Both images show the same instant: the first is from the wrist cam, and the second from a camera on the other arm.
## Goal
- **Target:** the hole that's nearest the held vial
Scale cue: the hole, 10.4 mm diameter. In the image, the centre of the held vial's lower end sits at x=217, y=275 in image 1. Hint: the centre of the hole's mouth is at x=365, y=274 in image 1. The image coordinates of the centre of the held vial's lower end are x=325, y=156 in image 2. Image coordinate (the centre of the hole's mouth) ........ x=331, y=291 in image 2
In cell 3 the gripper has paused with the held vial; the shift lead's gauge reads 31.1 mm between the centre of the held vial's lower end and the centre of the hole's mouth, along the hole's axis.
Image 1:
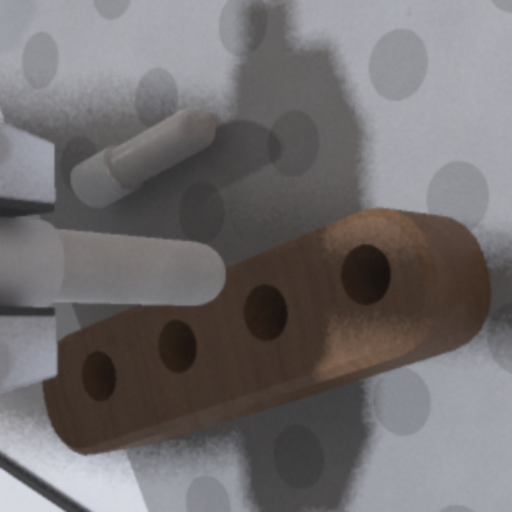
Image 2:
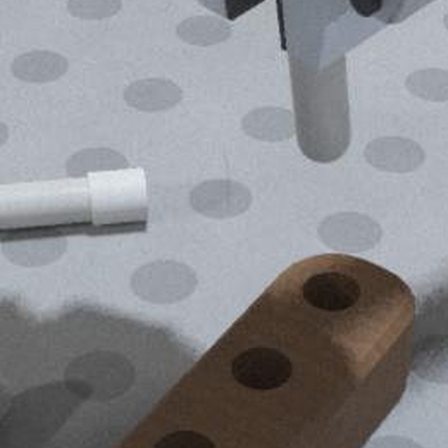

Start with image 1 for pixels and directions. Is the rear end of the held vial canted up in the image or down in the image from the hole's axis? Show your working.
Tip at x=217, y=275
20 mm back along its center line: x=89, y=267
If it were straight, that would be at x=101, y=273
The difference has a component of 5.4 px up in the image
At about 8.06 px/mm, that's 5.4 / 8.06 = 0.7 mm
Its rear end leans asin(0.7 / 20) = 2° that way, so its tip points down in the image
Answer: Up
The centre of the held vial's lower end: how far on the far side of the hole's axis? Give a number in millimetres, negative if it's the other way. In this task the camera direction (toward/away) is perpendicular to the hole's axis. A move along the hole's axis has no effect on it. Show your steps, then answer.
Image 1: tip at x=217, y=275, hole at x=365, y=274
Image 2: tip at x=325, y=156, hole at x=331, y=291
Let g be the gap along the axis, d the offset away from image 1's camera, and s the offset downward in image 1
s ≈ 0.6 mm
In image 1 it looks 20.9 mm out along the axis: 0.58 g + 0.81 d = 20.9
In image 2 it looks 21.6 mm out along the axis: 0.75 g - 0.46 d - 0.48 s = 21.6
Solving: g = 31.3 mm, d = 3.4 mm
Answer: +3.4
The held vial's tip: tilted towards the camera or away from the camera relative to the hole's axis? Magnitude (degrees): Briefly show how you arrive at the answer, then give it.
Tip at x=217, y=275
20 mm back along its center line: x=89, y=267
If it were straight, that would be at x=101, y=273
The difference has a component of 12.8 px away from the camera
At about 5.5 px/mm, that's 12.8 / 5.5 = 2.3 mm
Its rear end leans asin(2.3 / 20) = 7° that way, so its tip points towards the camera
Answer: 7° towards
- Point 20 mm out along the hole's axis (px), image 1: x=288, y=273
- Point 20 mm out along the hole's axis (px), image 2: x=336, y=201
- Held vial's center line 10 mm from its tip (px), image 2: x=321, y=106
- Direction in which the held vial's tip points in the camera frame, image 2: [0.09, 0.65, 0.75]
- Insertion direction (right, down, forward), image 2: [-0.02, 0.69, 0.72]
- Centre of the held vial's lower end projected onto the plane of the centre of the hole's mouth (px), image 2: x=318, y=301
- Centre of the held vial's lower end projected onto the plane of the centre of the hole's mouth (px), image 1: x=349, y=277
